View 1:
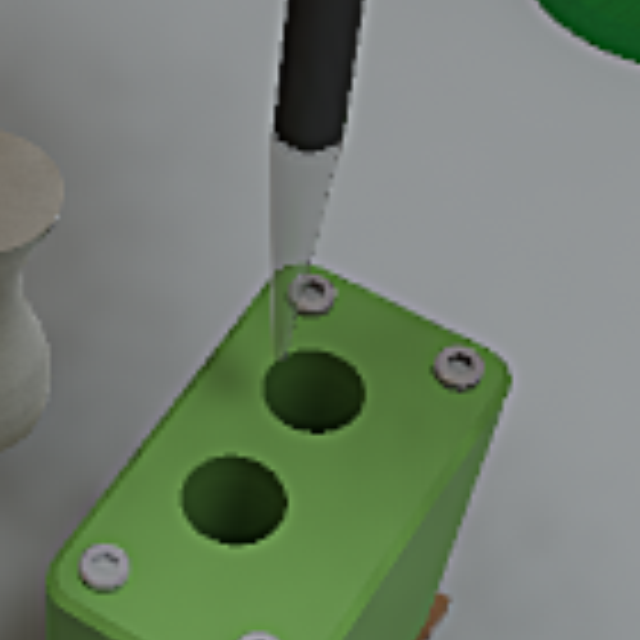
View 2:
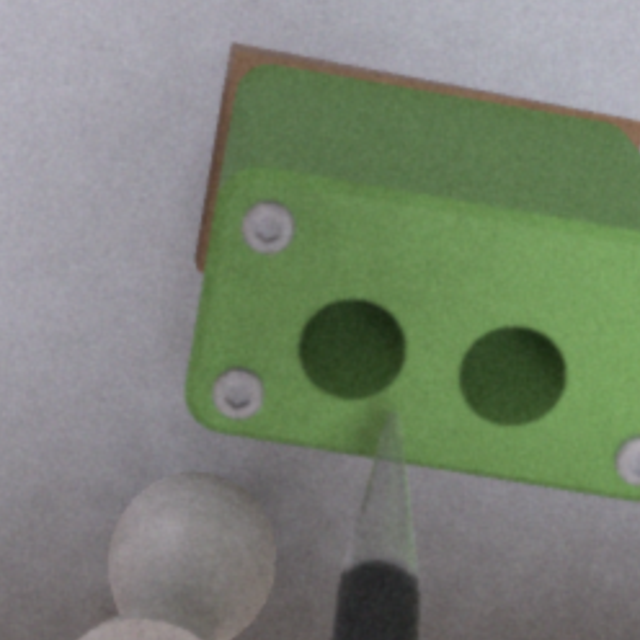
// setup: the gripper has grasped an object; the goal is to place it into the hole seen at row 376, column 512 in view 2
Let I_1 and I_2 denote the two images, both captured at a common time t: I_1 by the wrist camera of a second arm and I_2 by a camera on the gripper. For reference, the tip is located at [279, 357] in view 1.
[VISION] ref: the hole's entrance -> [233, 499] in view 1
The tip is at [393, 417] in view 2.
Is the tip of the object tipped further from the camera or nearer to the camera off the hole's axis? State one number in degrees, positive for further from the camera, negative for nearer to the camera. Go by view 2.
-2
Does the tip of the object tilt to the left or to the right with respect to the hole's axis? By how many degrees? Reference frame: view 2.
right, 6°
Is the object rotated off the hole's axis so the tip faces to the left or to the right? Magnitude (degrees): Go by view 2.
right, 6°
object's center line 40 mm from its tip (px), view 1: [319, 47]
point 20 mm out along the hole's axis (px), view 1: [251, 388]
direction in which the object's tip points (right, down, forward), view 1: [0.06, 0.63, 0.77]
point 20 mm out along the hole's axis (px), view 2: [541, 461]
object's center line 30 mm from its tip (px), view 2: [379, 589]
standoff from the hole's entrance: 8.8 mm
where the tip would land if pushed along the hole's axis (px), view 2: [388, 381]
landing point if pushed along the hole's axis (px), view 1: [270, 406]
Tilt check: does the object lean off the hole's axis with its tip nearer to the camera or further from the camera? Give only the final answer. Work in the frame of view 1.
nearer
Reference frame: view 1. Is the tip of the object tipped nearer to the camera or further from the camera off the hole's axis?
nearer
